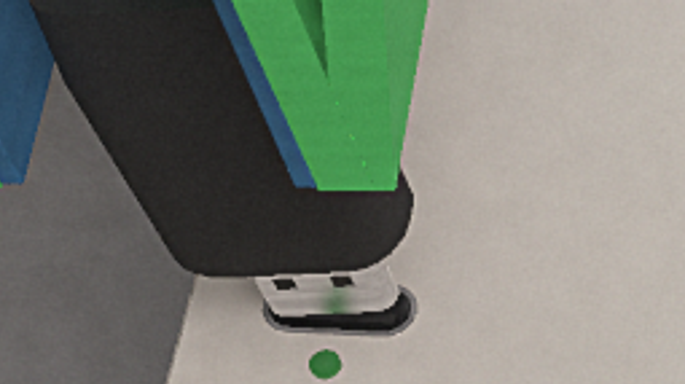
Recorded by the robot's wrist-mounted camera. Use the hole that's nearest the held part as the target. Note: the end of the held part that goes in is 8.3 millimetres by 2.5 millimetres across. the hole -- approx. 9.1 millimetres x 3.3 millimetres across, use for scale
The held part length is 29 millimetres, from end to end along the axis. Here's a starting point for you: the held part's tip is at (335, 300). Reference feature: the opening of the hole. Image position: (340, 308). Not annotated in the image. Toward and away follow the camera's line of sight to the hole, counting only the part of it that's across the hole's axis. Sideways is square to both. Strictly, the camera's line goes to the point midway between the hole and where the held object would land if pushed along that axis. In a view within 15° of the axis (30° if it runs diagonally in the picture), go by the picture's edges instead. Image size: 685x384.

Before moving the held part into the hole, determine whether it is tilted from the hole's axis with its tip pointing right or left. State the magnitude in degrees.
right, 3 degrees
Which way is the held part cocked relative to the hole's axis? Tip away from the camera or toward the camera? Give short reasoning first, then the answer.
If it were straight, the held part would be seen about 39° from end-on
It's seen about 44° from end-on
Its tail end leans 44 - 39 = 5° away from the camera, so its tip points toward the camera
Answer: toward
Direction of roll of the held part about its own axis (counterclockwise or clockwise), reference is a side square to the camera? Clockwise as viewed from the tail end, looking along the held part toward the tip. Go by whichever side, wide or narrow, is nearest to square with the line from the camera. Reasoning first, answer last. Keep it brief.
Across its tip, its midline runs from (272, 303) to (399, 297)
Square to the camera, that would run from (276, 329) to (395, 271)
So it's rolled about 31° clockwise
Answer: clockwise
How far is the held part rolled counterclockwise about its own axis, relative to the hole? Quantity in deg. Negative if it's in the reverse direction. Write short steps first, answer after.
Across its tip, its midline runs from (272, 303) to (399, 297)
Matched to the hole, that would run from (273, 300) to (398, 299)
So it's rolled about 3° counterclockwise
Answer: 3
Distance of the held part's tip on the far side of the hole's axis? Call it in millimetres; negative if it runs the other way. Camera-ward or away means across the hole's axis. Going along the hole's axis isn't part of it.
-0.7
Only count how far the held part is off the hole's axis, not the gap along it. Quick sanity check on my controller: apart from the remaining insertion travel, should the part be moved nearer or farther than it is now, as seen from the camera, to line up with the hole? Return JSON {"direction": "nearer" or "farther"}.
{"direction": "farther"}
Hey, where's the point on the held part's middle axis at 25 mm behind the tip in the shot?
(177, 16)
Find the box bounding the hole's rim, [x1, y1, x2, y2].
[269, 285, 411, 331]
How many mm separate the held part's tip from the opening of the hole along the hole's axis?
1.7 mm
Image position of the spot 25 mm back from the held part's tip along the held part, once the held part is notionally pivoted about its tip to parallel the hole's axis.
(214, 30)
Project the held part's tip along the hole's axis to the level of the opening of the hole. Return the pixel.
(343, 316)
